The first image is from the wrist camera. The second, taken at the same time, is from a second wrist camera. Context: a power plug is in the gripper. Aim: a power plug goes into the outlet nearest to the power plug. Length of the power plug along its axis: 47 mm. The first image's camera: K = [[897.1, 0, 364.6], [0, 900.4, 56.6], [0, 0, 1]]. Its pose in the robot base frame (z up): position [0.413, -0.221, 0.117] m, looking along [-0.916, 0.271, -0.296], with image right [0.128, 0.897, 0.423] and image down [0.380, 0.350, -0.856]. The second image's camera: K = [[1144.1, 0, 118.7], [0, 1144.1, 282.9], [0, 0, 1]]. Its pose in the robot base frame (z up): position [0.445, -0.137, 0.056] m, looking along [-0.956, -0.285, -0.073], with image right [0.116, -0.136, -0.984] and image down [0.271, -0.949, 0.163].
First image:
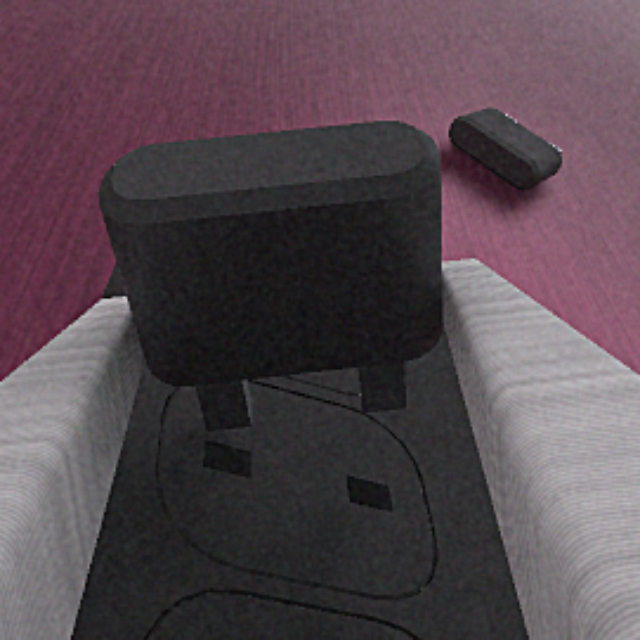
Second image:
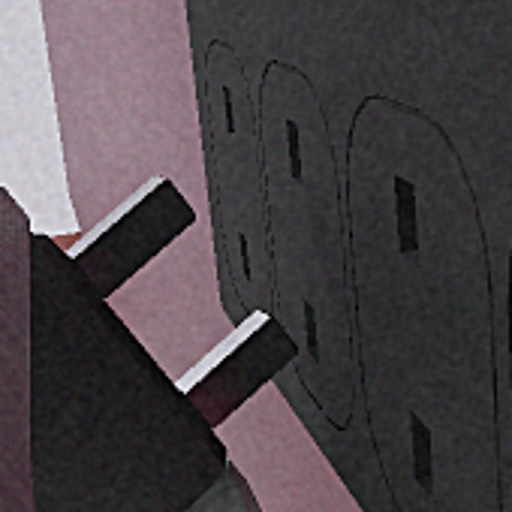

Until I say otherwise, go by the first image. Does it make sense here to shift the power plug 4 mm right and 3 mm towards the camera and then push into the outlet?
Not yet. Tilt the power plug's back end 21° right and 24° away from the camera, pivoting on its tip. Then make that move, and slide it straight in.
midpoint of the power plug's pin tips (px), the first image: (307, 409)
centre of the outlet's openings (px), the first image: (300, 476)
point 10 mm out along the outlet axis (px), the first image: (329, 424)
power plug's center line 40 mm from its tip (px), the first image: (275, 202)
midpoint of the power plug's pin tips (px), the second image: (230, 263)
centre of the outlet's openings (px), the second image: (303, 243)
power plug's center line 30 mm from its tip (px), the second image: (43, 429)
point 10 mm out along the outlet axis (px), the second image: (219, 257)
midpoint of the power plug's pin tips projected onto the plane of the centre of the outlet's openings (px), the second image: (295, 252)
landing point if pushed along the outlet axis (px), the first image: (284, 450)
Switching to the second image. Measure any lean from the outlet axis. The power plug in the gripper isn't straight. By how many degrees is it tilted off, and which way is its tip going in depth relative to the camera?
3°, tip away from the camera
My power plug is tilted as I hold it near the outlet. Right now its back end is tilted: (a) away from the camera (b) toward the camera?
b
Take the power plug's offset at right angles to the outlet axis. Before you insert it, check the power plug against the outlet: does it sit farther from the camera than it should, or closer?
Farther
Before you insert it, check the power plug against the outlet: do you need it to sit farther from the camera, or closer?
Closer
